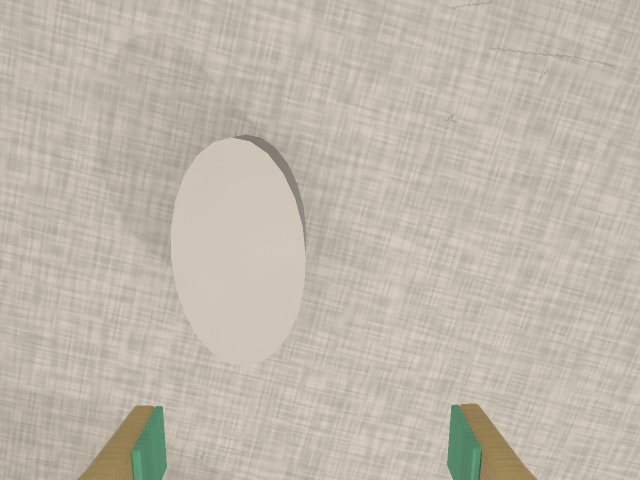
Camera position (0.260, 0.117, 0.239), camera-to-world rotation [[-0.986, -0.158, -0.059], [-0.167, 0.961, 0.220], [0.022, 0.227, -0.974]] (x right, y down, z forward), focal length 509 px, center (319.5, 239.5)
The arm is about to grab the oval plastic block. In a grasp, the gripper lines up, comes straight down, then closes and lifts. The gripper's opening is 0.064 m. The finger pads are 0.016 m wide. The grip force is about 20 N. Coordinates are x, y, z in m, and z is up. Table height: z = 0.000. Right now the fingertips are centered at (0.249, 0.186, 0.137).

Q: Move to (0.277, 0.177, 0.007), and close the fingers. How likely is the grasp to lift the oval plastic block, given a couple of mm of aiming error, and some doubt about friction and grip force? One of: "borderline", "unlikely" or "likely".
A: likely

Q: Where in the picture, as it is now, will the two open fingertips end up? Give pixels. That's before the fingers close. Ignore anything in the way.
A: (182, 242) and (319, 243)

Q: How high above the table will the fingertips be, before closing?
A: 0.007 m
